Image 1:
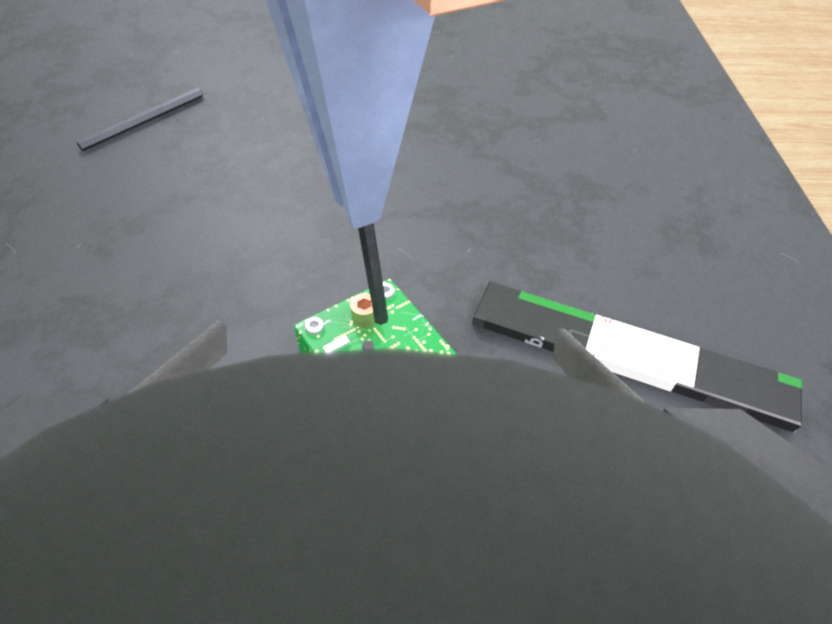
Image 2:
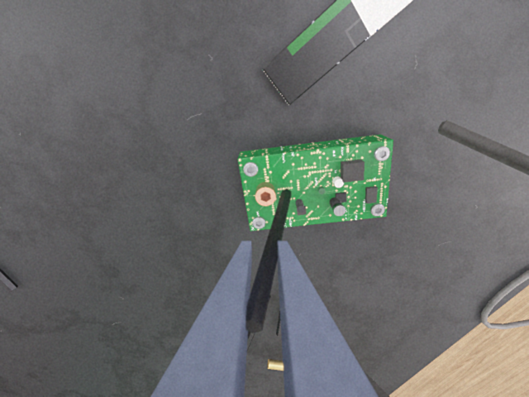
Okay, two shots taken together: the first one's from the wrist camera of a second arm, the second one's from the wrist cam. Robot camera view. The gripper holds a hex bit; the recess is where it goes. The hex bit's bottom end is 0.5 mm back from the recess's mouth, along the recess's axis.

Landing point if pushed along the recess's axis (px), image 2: (286, 192)
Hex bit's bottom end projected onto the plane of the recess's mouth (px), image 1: (381, 321)
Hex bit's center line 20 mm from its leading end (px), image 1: (373, 274)
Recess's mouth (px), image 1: (364, 304)
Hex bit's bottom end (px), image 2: (286, 193)

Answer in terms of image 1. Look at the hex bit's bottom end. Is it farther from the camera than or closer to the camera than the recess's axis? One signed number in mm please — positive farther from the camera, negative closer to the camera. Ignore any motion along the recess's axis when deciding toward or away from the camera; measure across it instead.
-8.3

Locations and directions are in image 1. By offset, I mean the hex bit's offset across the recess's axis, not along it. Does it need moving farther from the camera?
Yes.
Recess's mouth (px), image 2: (265, 196)
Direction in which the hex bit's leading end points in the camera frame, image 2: [0.19, -0.43, 0.88]

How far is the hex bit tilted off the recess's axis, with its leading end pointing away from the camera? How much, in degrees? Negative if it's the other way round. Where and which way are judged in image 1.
-9

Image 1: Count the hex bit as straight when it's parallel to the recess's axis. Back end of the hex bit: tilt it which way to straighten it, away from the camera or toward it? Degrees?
Toward the camera, 9°
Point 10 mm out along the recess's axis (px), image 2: (265, 206)
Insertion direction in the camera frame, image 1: [-0.02, 0.64, 0.77]
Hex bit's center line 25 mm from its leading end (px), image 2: (279, 220)

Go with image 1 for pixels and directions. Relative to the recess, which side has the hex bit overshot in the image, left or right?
Right

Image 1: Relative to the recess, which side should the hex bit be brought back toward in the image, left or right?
Left
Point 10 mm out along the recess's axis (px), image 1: (362, 284)
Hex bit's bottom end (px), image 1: (381, 320)

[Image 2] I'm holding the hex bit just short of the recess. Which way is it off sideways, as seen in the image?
Right.

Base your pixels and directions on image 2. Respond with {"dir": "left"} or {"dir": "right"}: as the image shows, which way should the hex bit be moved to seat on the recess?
{"dir": "left"}
